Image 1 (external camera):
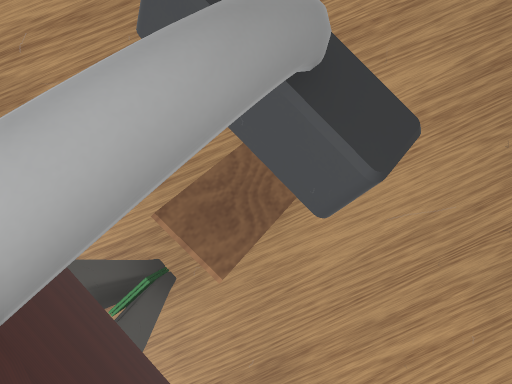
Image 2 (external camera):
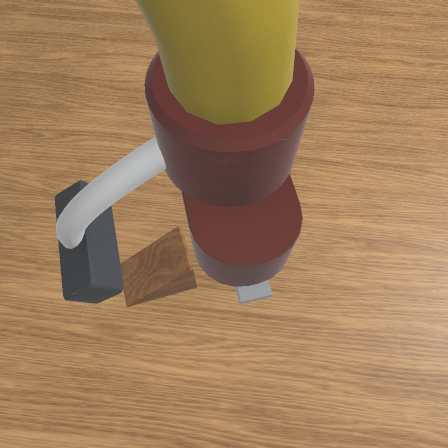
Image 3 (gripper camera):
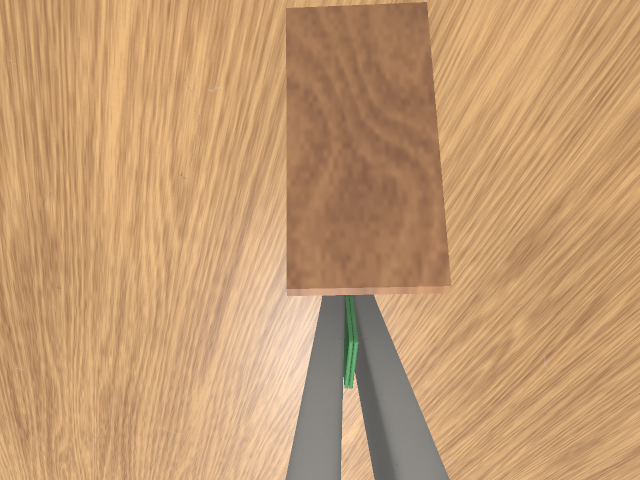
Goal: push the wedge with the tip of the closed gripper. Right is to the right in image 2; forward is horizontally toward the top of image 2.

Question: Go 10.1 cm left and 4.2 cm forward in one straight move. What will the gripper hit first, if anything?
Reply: The wedge
